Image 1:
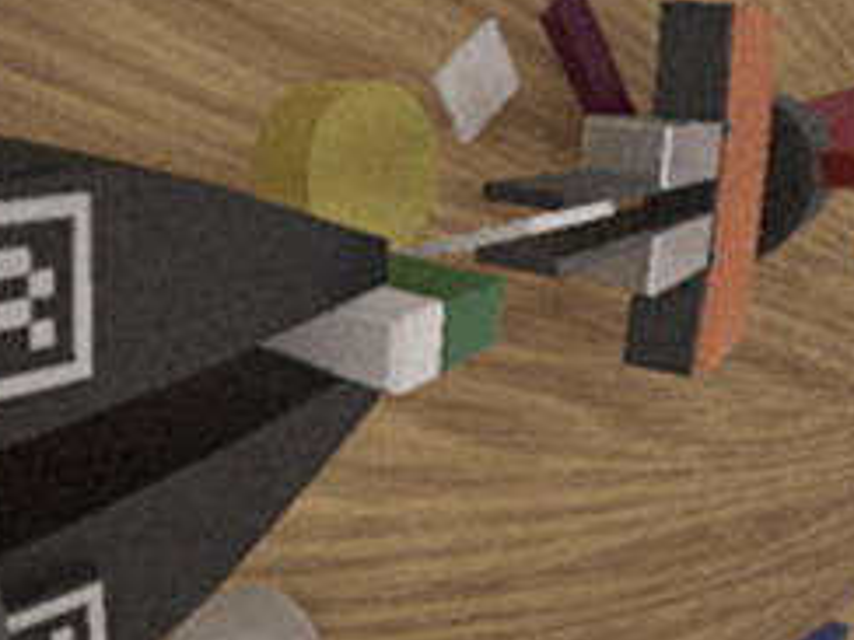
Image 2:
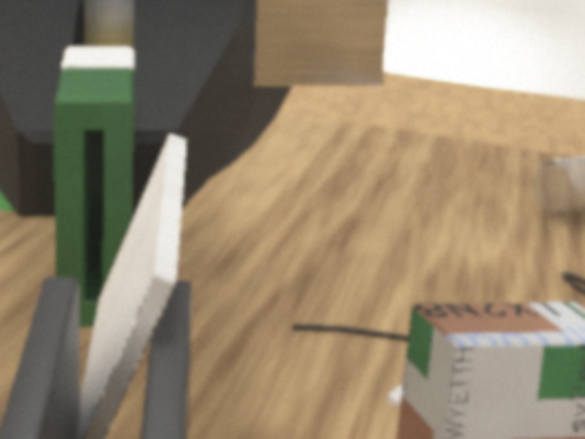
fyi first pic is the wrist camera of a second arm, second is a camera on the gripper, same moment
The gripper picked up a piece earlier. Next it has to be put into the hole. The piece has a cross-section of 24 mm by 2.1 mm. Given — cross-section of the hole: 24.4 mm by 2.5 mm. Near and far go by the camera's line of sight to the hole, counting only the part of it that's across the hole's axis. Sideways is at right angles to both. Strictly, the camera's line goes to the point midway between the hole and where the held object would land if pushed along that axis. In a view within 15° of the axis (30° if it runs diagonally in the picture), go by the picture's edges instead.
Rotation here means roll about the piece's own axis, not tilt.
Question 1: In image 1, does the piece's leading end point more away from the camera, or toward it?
toward

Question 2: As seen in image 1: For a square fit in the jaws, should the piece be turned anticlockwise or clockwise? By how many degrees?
clockwise, 20.9°
